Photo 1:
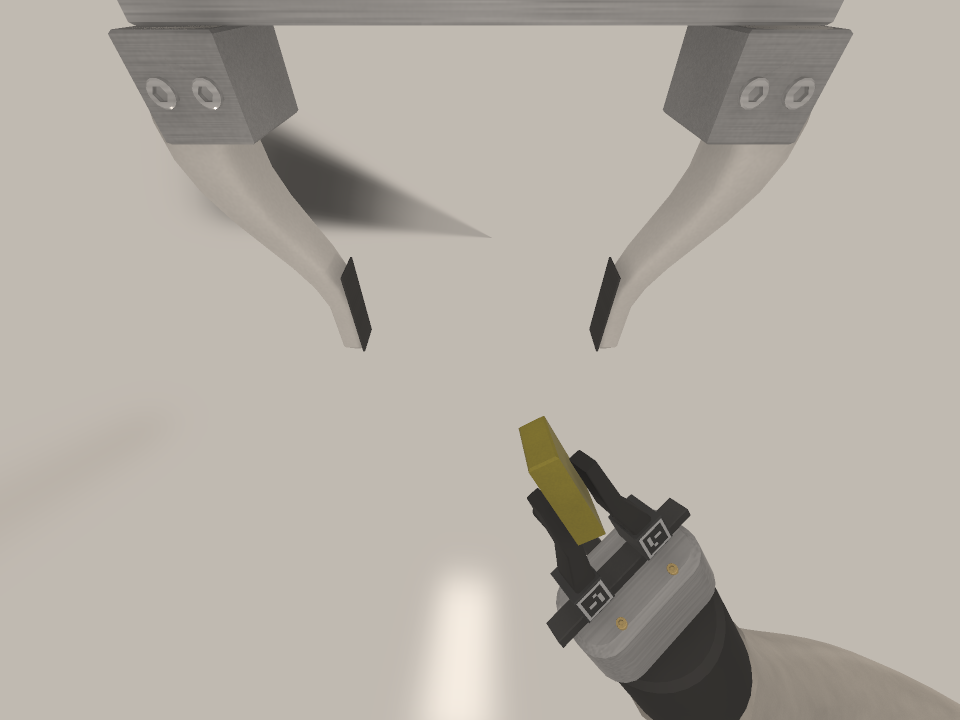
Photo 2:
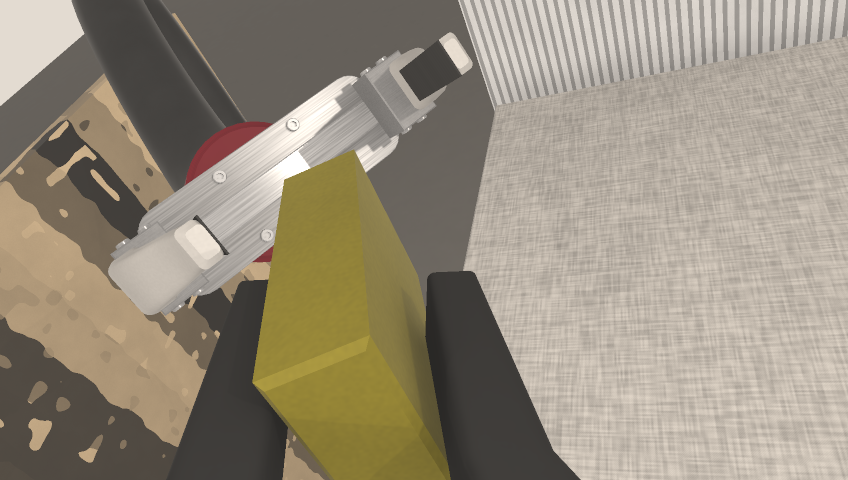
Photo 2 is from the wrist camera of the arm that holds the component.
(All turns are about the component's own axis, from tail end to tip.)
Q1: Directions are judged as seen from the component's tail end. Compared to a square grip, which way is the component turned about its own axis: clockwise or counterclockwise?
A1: Counterclockwise
